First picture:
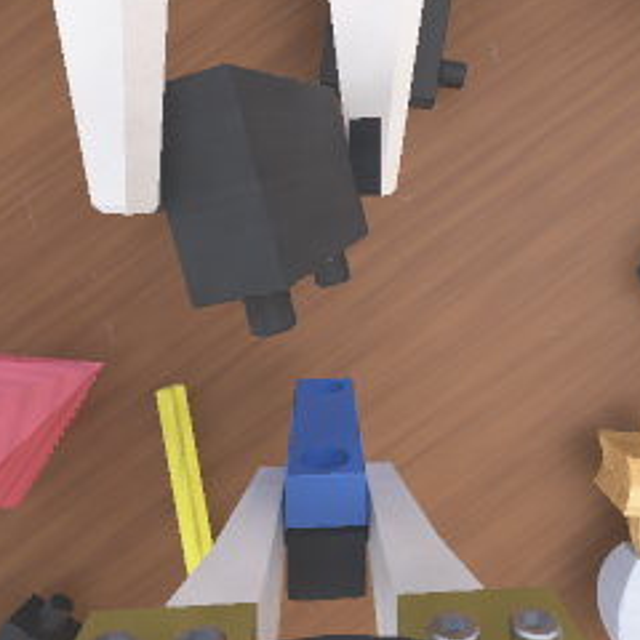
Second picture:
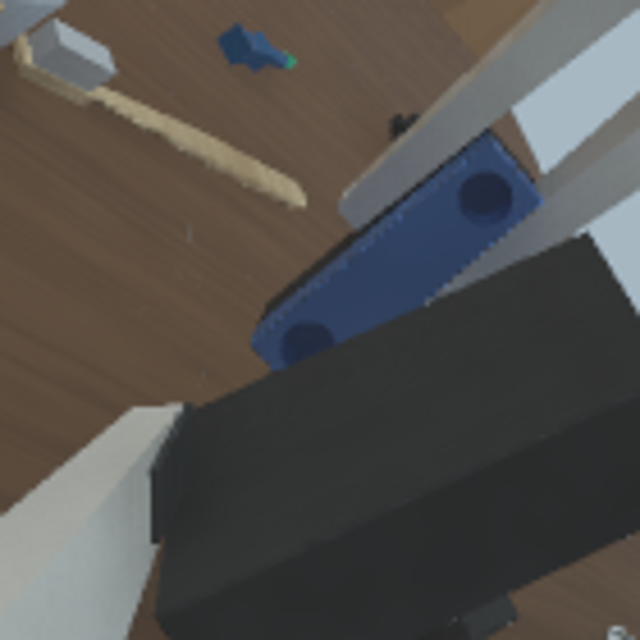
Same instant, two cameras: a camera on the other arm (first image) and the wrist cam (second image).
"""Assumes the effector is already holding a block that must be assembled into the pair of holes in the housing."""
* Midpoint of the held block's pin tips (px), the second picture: (404, 337)
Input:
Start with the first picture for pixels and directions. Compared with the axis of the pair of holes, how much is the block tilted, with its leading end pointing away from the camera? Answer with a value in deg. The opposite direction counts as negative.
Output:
-1
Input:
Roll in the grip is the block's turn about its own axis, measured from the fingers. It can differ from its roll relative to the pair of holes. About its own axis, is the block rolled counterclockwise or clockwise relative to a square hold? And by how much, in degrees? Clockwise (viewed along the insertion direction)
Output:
Counterclockwise, 21 deg
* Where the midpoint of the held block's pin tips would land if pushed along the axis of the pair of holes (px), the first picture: (310, 418)
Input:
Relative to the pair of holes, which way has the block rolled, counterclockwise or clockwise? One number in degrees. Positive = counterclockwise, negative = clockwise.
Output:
-17
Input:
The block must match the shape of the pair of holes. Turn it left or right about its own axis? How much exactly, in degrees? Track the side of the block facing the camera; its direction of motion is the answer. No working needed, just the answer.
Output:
Right, 17 deg
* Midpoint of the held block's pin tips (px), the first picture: (308, 303)
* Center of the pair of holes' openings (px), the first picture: (324, 417)
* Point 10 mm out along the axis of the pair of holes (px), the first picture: (324, 371)
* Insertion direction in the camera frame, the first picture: [0.01, 0.99, 0.11]
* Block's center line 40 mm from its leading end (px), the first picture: (259, 112)
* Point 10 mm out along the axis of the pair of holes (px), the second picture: (395, 291)
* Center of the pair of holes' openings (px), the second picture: (396, 273)
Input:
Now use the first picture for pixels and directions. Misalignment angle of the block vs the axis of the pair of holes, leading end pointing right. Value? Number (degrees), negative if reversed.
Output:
13
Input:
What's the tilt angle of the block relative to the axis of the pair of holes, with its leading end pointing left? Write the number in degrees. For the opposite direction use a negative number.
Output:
-13
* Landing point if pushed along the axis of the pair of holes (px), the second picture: (408, 287)
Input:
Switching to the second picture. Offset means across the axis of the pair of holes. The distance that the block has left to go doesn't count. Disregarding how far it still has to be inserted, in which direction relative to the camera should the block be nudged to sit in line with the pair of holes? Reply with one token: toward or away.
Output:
toward
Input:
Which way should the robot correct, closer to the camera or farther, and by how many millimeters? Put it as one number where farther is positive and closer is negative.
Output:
-2 mm
